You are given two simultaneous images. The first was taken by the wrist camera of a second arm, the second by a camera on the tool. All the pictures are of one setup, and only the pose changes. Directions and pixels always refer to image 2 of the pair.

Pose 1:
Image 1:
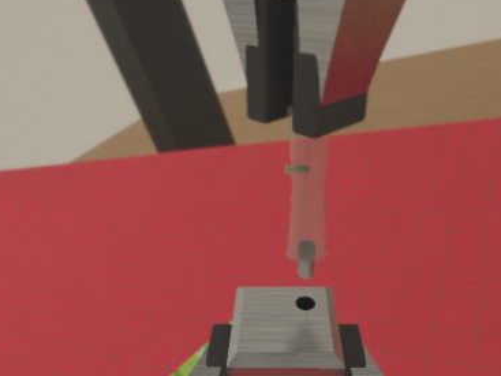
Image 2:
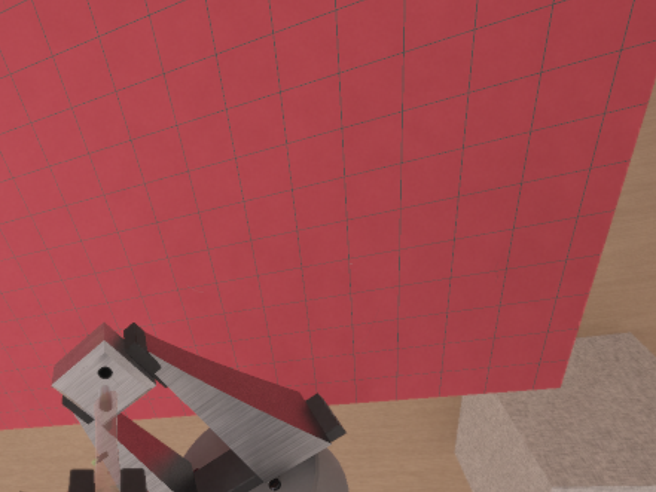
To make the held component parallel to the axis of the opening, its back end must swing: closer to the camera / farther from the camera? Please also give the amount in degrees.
0 deg
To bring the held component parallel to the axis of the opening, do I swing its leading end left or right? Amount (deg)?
0 deg
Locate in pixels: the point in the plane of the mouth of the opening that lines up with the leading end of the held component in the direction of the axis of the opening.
(105, 372)
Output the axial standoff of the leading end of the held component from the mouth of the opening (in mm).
10.1

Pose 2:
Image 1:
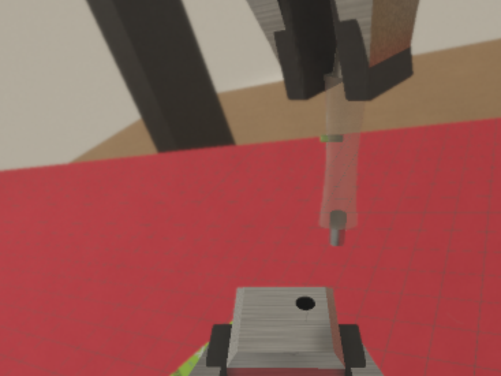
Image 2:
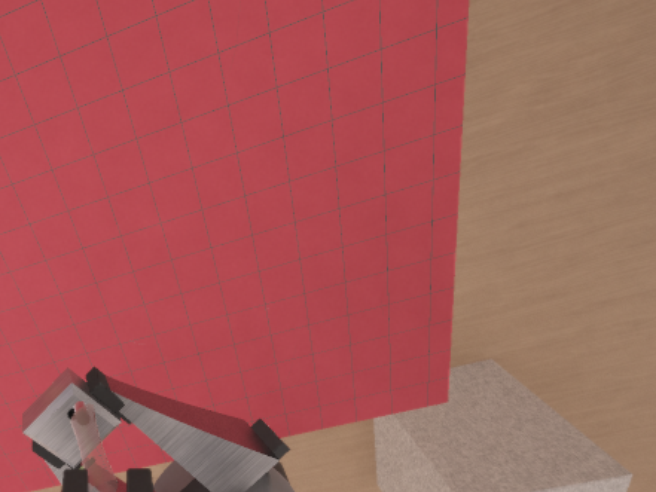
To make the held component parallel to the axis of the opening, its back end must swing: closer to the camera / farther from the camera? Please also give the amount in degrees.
0 deg
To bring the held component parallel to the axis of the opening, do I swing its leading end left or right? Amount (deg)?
0 deg
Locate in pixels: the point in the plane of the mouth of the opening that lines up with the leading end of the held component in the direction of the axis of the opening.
(74, 386)
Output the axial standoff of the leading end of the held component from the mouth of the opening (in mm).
14.3

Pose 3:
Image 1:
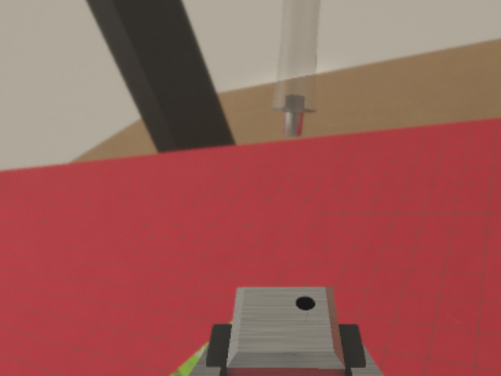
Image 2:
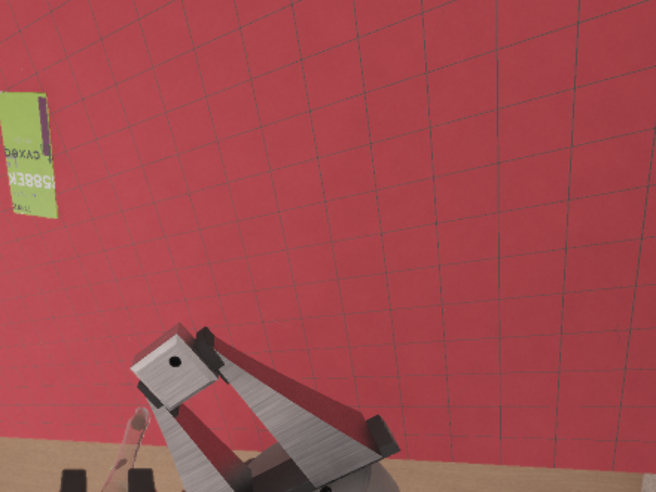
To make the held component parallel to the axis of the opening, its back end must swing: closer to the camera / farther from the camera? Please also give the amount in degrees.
6 deg farther
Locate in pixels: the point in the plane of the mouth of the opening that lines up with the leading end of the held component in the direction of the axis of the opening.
(158, 354)
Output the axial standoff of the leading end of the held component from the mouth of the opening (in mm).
44.7

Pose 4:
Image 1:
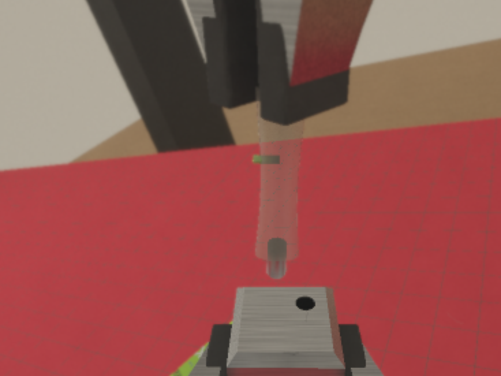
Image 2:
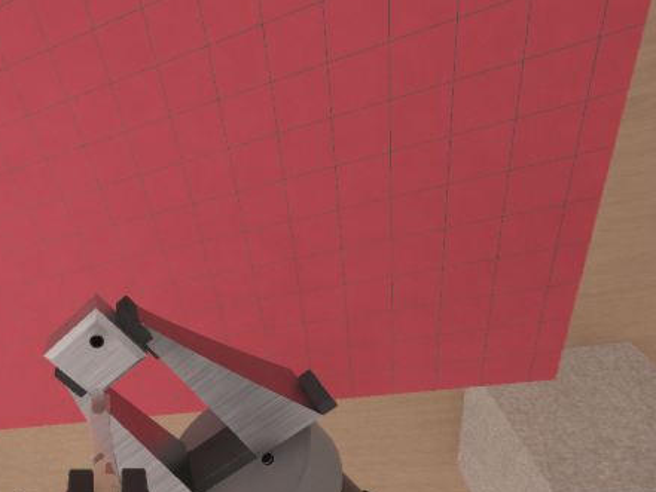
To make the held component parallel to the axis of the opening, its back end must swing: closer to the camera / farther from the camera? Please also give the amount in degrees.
0 deg
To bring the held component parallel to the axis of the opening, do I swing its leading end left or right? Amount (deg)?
4 deg right
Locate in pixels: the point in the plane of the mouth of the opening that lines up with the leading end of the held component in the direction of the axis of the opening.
(97, 366)
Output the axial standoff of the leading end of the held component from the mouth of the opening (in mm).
16.4
